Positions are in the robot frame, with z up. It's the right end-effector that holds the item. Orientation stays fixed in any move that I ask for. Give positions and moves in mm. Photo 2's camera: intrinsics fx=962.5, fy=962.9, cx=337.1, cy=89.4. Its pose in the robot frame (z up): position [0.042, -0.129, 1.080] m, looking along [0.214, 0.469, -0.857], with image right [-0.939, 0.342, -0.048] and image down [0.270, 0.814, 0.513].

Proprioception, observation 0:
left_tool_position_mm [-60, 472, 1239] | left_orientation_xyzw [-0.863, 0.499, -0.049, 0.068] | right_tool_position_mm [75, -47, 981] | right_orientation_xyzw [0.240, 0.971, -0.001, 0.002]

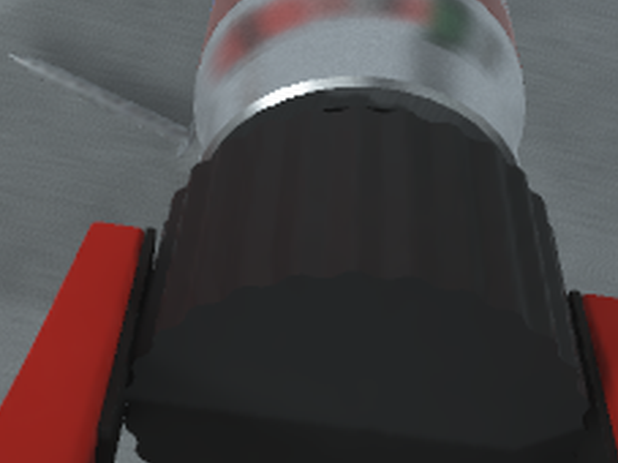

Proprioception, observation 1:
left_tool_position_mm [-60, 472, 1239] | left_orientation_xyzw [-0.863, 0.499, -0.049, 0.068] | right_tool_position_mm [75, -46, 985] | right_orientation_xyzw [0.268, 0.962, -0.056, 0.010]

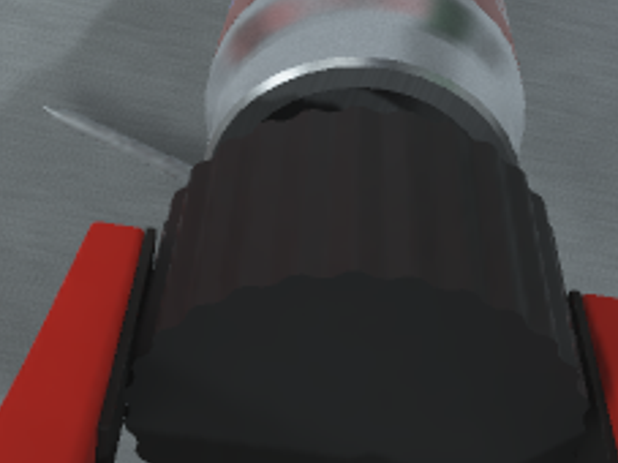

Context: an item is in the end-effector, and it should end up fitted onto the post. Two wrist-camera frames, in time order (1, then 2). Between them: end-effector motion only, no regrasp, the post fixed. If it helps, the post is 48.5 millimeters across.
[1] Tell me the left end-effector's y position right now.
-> 472 mm

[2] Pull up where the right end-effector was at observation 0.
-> [75, -47, 981]
